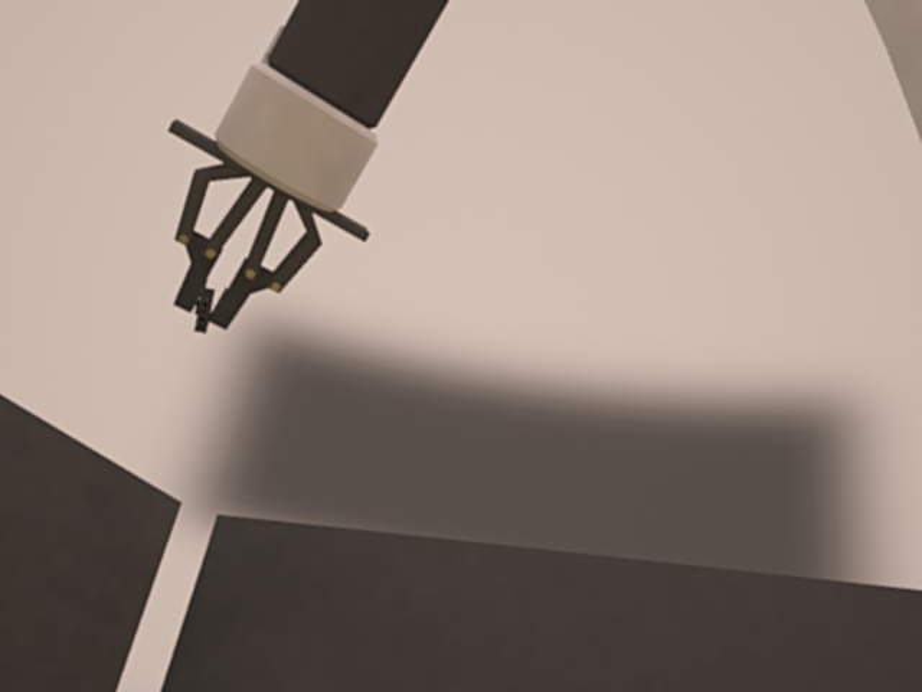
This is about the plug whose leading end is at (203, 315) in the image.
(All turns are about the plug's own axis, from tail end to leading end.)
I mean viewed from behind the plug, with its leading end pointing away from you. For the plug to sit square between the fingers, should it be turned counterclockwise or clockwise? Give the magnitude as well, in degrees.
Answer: counterclockwise, 17 degrees
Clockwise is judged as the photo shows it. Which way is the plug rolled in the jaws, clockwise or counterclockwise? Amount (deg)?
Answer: counterclockwise, 17 degrees
